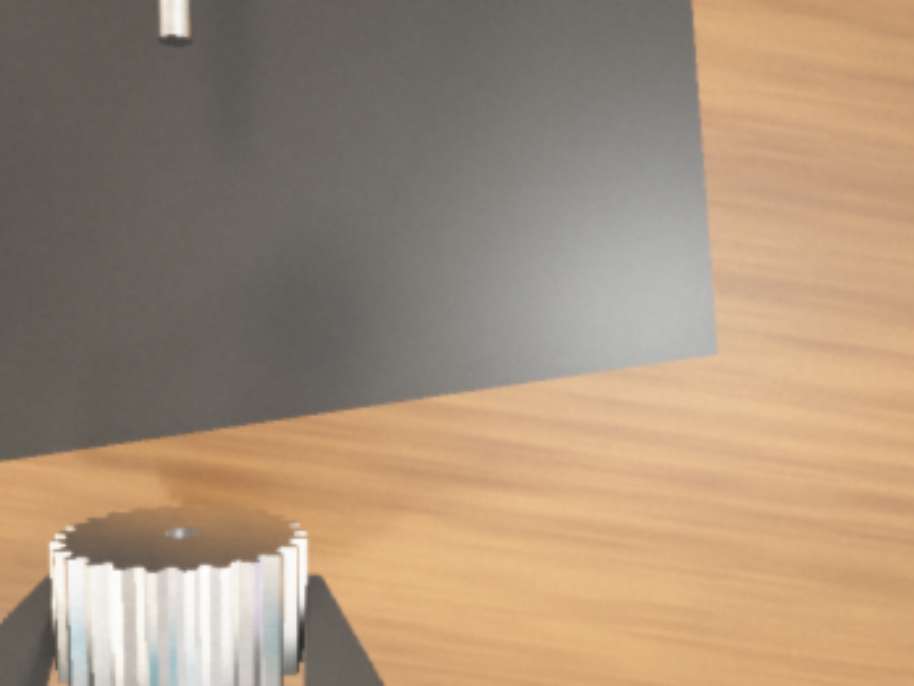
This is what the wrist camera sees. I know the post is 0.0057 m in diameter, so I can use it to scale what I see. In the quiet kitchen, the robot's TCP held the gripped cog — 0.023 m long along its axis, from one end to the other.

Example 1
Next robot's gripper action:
It's lined up and straight, so push it straight on.

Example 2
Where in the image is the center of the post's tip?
(175,40)

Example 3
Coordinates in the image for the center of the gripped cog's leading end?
(182,533)

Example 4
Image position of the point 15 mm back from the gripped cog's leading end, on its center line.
(183,612)

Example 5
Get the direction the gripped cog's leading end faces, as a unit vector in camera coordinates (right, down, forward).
[0.01, -0.99, -0.15]

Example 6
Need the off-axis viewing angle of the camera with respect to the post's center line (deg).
72

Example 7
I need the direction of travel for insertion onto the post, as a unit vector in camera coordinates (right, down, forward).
[0.01, -0.99, -0.15]

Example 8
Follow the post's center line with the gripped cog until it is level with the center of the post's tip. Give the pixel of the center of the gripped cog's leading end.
(175,40)

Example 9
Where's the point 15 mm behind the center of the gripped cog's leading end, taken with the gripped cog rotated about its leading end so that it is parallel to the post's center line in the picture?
(183,612)

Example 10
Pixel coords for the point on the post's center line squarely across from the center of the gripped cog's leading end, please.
(182,533)

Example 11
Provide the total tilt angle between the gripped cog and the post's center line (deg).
0

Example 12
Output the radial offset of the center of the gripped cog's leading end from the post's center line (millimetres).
0.0
